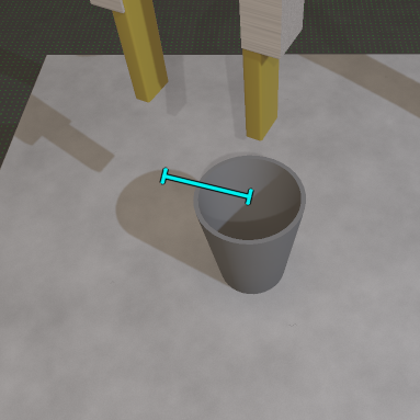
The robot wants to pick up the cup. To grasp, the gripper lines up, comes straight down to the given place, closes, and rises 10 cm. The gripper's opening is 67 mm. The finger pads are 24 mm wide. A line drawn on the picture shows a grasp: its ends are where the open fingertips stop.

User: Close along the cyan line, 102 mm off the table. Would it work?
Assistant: No
